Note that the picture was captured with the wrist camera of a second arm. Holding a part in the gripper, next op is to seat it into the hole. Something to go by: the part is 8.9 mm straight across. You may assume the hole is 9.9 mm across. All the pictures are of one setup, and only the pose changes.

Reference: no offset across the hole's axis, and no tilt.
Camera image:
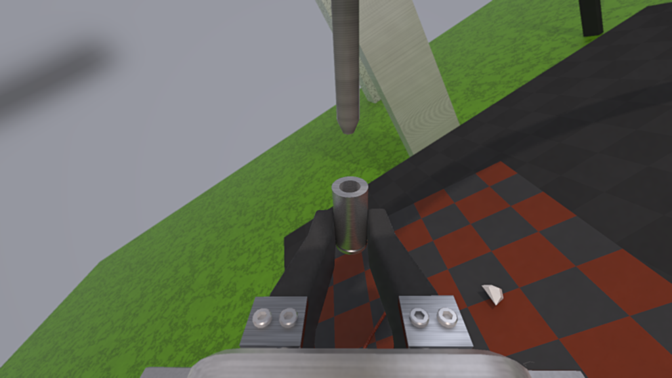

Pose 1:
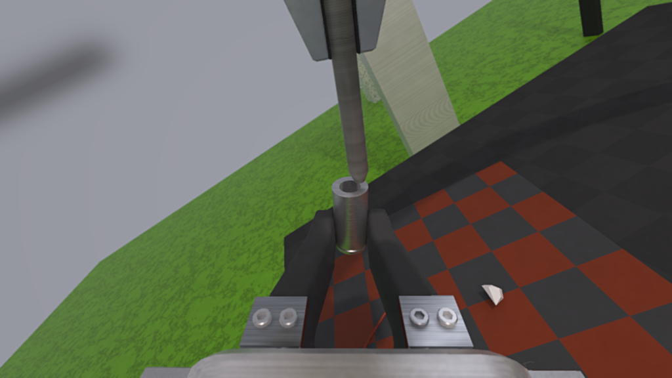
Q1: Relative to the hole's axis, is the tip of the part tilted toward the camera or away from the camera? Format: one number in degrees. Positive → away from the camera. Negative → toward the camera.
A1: 1
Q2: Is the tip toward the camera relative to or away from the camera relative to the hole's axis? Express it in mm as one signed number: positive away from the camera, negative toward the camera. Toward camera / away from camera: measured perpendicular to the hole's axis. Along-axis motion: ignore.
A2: 1
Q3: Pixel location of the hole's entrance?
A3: (349, 186)
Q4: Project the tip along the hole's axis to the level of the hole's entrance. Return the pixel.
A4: (359, 185)
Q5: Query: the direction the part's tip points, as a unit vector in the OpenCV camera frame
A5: [0.15, 0.80, 0.58]

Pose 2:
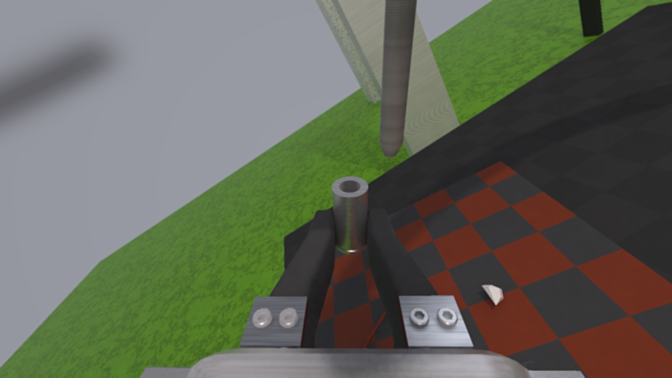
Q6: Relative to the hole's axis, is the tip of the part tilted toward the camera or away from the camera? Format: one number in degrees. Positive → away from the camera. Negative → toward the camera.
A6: 0
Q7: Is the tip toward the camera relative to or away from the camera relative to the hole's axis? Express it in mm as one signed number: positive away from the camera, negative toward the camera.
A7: -7
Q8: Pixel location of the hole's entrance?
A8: (349, 186)
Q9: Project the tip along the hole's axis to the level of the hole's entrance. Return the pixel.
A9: (387, 196)
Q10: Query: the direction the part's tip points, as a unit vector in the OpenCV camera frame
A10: [0.05, 0.81, 0.58]

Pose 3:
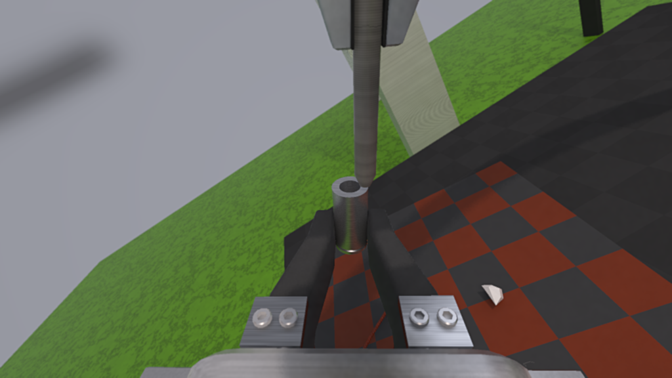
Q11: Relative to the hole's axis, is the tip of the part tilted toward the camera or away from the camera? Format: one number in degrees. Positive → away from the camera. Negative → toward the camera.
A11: 0
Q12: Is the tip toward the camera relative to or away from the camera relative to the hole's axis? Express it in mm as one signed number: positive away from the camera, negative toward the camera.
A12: -7
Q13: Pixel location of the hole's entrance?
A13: (349, 186)
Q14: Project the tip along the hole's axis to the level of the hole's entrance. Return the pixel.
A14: (364, 195)
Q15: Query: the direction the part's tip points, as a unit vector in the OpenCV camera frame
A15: [0.05, 0.81, 0.58]

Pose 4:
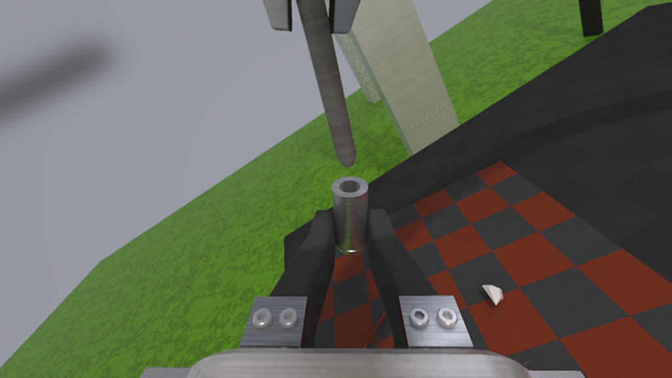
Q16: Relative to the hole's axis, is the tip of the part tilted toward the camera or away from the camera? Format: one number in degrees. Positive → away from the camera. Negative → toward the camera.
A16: 1
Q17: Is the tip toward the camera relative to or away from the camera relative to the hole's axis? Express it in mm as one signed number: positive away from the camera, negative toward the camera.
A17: 2
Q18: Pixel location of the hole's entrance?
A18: (349, 186)
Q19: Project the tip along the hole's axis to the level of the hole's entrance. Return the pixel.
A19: (349, 184)
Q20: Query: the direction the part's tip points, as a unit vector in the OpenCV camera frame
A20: [0.22, 0.79, 0.58]

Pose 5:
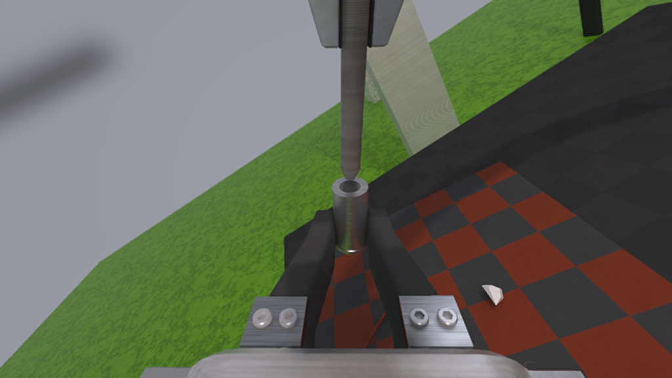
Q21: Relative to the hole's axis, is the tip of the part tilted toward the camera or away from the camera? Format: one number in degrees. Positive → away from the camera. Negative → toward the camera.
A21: 1
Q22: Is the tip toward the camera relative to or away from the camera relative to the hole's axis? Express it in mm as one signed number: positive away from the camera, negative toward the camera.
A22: 0
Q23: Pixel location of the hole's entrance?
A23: (349, 186)
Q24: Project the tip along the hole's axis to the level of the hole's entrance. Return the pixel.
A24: (350, 186)
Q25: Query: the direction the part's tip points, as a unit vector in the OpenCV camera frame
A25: [0.00, 0.80, 0.59]

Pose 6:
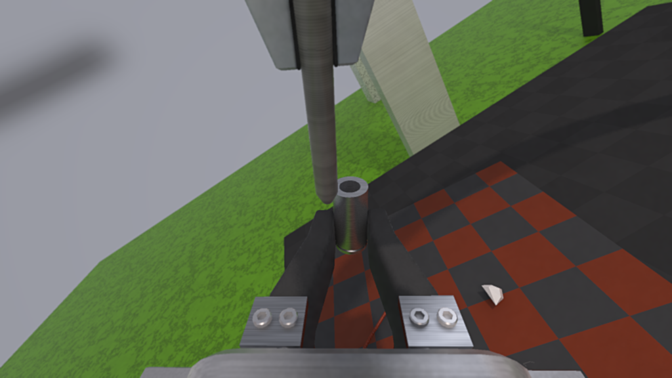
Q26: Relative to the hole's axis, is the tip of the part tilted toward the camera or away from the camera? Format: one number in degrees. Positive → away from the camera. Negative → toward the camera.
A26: 9
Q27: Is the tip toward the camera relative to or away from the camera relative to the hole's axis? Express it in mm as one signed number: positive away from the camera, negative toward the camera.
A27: -15
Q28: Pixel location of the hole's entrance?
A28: (349, 186)
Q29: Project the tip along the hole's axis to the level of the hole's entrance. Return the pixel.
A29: (328, 208)
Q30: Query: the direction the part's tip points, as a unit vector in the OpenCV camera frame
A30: [0.03, 0.71, 0.70]

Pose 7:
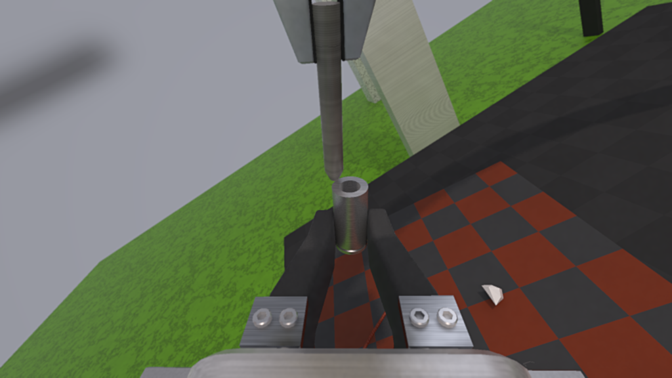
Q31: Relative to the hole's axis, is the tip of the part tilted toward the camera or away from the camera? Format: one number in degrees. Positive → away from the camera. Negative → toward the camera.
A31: 5
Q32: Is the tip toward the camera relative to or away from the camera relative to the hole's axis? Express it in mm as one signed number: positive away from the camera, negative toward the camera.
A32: 7
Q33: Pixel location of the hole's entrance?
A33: (349, 186)
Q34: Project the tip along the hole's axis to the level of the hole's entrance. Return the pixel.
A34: (334, 178)
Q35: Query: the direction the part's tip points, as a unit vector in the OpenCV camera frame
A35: [0.03, 0.76, 0.65]
